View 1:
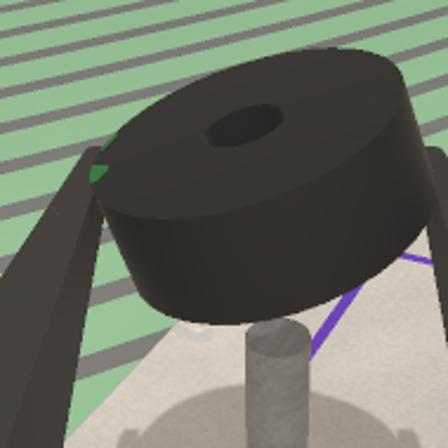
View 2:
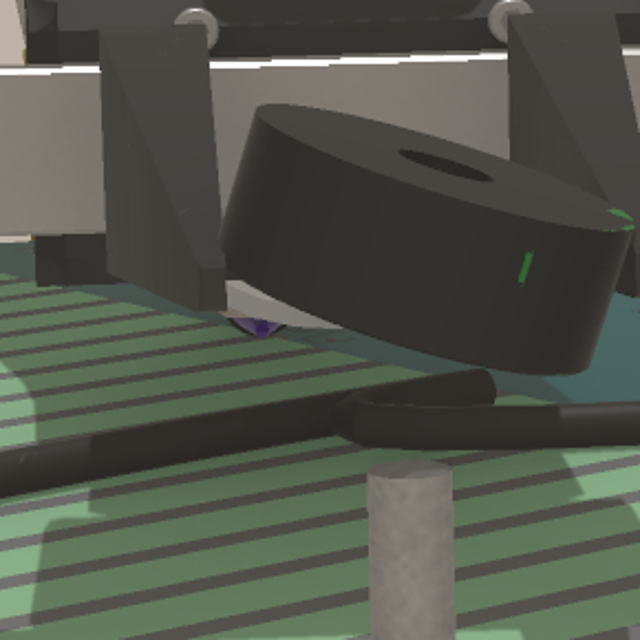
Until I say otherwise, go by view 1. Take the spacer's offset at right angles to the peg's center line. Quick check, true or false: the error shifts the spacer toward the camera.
False
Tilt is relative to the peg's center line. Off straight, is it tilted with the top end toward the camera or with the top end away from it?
Top away
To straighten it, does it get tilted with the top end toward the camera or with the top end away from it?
Top toward
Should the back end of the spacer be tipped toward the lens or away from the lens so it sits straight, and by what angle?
Toward the lens, 2°
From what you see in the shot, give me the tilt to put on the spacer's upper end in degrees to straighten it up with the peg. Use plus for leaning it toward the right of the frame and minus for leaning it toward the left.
18°
